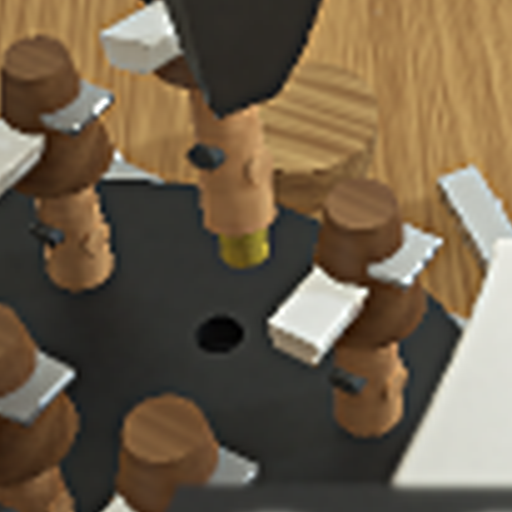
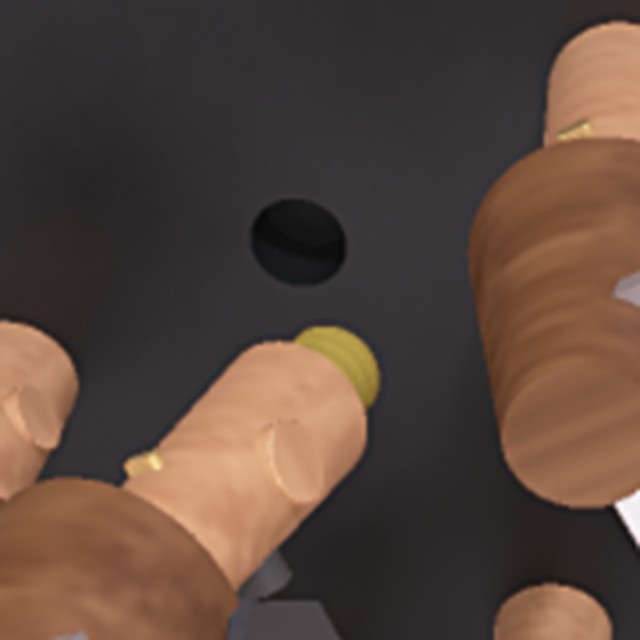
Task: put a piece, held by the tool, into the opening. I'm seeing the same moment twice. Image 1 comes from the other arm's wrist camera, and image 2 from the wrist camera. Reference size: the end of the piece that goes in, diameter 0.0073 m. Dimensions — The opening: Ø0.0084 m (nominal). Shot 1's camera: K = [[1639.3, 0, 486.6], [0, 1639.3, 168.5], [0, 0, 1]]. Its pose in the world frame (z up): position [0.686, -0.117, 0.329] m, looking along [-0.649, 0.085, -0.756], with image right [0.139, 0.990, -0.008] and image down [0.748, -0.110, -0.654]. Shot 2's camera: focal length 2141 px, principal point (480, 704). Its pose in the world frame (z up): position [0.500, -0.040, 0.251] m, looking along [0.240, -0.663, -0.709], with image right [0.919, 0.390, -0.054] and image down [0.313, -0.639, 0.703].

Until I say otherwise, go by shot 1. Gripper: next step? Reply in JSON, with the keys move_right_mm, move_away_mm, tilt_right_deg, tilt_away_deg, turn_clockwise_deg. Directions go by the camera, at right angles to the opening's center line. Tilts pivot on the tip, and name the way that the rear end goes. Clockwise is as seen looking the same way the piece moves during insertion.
{"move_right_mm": -5.8, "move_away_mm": 5.4, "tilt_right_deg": 1, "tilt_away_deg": -16, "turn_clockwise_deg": 0}
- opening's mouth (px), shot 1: (219, 334)
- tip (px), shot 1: (245, 255)
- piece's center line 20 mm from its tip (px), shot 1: (229, 146)
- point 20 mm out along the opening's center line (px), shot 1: (209, 257)
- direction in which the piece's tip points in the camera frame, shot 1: [0.05, 0.87, 0.50]
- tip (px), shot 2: (335, 369)
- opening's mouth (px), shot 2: (298, 243)
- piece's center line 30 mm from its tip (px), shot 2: (147, 573)
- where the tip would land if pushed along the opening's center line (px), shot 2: (379, 208)
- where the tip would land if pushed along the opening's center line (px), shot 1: (256, 354)
